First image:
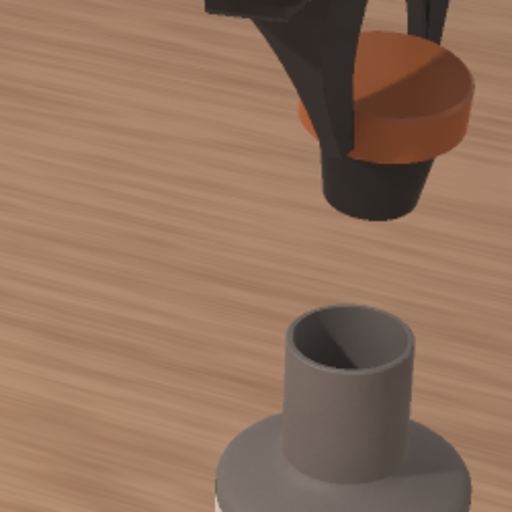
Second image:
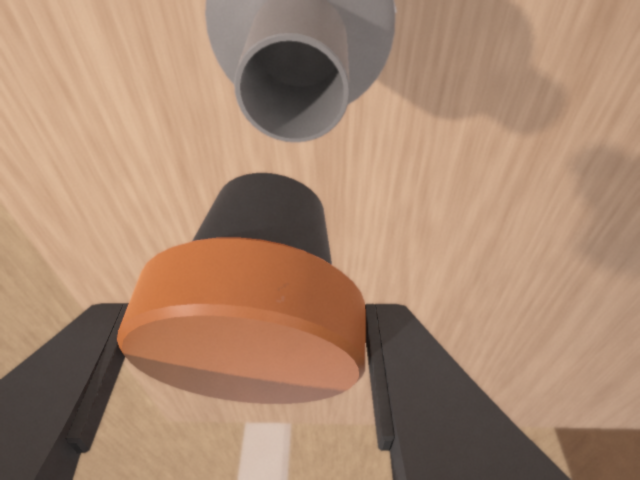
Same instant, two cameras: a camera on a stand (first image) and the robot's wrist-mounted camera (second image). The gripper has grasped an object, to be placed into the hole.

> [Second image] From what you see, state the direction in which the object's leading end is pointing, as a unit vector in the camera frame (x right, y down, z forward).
[0.06, -0.79, 0.61]

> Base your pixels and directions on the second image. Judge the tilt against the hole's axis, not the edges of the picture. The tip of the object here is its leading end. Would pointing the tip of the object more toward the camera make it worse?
Yes

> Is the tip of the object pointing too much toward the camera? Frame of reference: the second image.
Yes

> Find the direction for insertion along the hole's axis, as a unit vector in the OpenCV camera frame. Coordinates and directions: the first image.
[0.06, 0.83, 0.56]

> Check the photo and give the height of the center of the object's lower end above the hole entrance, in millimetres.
41.3 mm

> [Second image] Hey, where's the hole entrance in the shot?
(292, 94)

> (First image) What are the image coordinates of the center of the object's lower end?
(370, 193)

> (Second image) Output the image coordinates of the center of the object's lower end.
(270, 212)

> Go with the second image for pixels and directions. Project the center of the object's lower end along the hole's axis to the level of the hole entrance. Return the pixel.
(286, 106)

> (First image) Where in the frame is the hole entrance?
(350, 337)

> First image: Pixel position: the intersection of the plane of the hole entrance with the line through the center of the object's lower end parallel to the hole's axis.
(361, 344)

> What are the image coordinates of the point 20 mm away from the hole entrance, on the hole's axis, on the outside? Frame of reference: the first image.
(353, 265)

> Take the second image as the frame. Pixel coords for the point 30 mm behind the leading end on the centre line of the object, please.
(245, 356)

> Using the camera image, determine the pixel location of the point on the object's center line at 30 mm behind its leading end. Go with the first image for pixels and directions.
(387, 81)

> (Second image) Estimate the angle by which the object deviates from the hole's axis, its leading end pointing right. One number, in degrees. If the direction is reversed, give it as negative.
1

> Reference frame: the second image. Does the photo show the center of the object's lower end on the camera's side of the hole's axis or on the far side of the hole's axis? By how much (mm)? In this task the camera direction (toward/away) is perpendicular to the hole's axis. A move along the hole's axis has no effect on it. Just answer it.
far side, 3.9 mm

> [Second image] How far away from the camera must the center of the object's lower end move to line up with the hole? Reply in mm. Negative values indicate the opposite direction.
-3.9

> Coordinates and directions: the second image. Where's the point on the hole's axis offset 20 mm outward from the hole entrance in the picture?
(286, 136)

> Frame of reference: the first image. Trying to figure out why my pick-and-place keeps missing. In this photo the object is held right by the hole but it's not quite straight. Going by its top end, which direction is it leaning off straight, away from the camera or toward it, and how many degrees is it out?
Toward the camera, 4°

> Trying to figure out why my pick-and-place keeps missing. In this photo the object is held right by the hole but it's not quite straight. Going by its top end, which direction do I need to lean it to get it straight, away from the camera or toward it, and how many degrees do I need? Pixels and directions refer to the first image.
Away from the camera, 4°

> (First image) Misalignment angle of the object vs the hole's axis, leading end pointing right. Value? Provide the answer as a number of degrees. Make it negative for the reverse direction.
-5
